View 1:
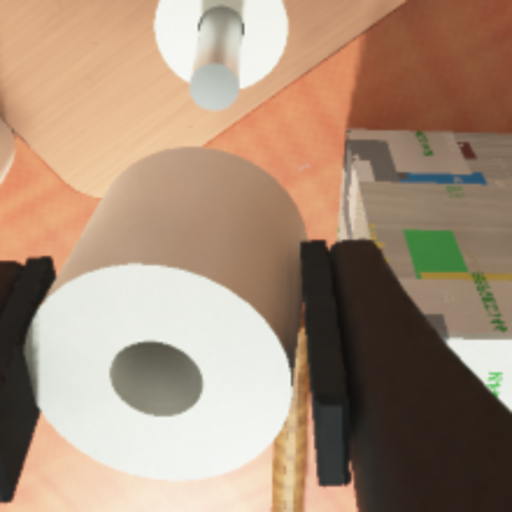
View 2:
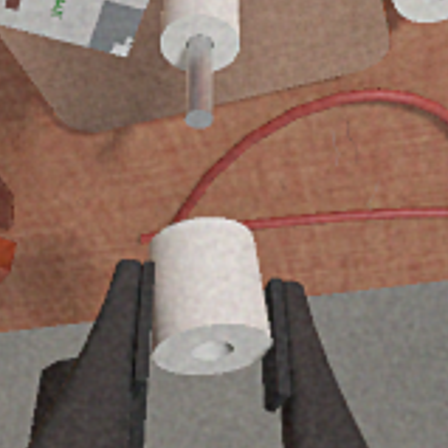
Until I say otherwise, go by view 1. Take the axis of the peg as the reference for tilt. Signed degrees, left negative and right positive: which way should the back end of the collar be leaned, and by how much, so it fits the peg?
+6.4°
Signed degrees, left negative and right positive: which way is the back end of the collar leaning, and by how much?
-6.4°
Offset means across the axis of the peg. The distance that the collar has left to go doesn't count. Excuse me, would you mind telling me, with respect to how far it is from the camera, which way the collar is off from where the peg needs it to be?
Too far from the camera
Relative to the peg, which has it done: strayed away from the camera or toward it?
away
